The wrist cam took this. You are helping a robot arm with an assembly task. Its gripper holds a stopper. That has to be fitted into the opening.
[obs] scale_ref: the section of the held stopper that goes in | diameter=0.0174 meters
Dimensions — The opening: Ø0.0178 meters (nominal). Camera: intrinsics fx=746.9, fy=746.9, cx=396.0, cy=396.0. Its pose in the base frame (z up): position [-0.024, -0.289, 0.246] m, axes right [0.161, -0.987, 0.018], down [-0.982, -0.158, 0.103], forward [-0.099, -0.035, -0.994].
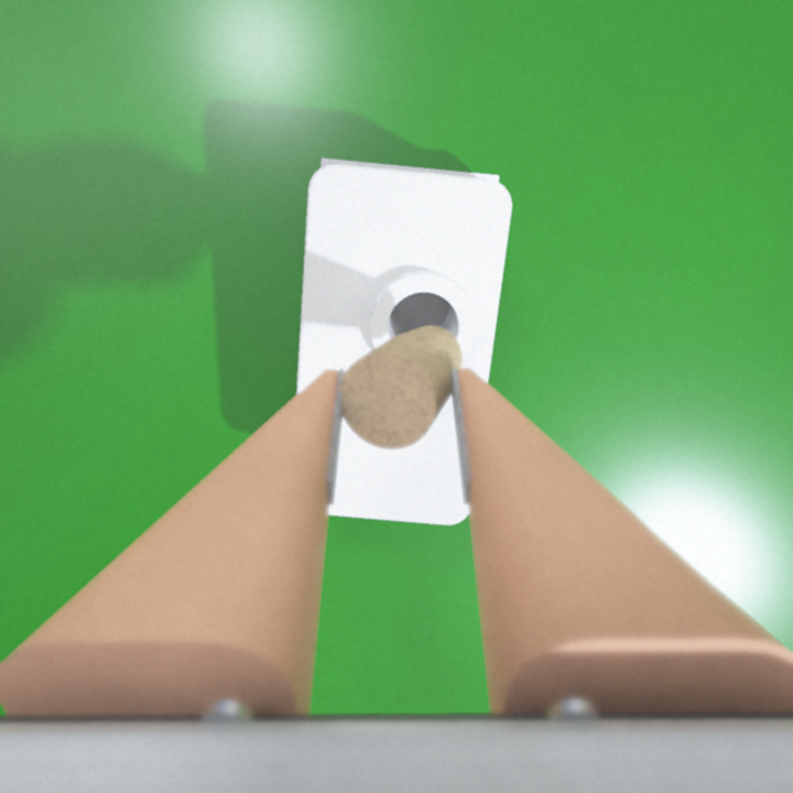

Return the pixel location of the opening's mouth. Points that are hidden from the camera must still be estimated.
(423, 327)

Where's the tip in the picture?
(432, 355)

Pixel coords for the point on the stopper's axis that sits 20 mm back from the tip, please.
(406, 381)

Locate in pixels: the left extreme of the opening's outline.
(387, 327)

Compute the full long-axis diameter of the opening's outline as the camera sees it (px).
72

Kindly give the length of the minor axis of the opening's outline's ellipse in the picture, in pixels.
70

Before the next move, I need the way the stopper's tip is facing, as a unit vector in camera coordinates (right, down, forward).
[0.29, -0.30, 0.91]

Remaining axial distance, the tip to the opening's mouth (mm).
Hard to tell from nearly end-on: roughly 12 to 32 mm. A look from the side would help.

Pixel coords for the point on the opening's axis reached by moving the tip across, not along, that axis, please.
(427, 348)

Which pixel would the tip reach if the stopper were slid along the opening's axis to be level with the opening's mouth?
(428, 333)

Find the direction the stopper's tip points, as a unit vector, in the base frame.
[0.25, -0.27, -0.93]

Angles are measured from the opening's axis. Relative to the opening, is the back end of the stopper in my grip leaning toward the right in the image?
No

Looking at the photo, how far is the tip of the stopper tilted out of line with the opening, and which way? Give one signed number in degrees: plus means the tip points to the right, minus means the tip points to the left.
17.1°

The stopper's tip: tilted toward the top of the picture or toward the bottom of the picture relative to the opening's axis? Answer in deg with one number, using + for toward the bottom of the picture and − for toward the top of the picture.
-0.8

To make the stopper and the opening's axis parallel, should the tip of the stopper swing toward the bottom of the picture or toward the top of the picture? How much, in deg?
0.8° down

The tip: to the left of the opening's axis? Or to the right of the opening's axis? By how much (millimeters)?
1.2 mm right

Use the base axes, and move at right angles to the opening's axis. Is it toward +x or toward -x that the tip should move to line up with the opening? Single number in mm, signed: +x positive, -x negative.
+1.4

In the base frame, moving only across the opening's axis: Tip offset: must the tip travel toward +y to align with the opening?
yes

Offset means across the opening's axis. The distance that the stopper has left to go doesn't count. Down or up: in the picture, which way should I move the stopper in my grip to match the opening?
up

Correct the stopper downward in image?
No

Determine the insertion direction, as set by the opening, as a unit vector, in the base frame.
[0.20, 0.01, -0.98]
